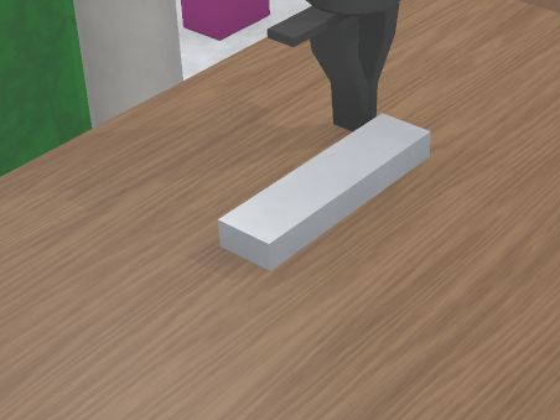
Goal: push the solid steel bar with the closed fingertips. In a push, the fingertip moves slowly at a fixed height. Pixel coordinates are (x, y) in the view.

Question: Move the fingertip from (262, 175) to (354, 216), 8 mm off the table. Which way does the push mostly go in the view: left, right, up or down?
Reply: right

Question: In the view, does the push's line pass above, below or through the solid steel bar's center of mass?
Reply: Below it

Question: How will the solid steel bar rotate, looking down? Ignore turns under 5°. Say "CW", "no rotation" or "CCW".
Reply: CCW
